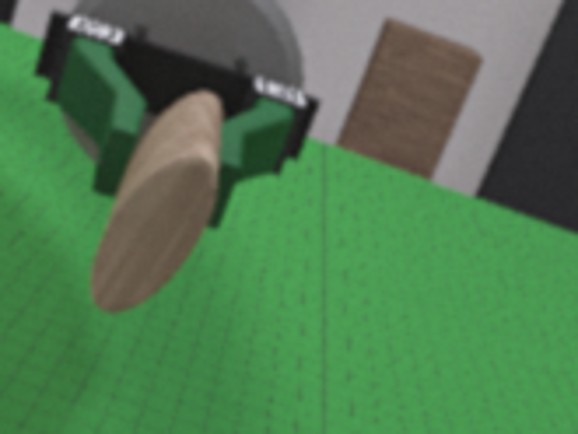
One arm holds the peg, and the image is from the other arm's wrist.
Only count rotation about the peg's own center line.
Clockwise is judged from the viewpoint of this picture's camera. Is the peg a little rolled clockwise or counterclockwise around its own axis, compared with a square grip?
Clockwise
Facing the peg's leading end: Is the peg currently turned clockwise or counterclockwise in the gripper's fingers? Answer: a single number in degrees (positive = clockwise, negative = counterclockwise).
14
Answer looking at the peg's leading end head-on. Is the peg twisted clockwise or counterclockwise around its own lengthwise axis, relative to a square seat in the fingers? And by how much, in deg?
14° clockwise
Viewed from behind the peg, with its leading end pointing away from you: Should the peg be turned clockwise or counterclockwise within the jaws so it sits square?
Clockwise
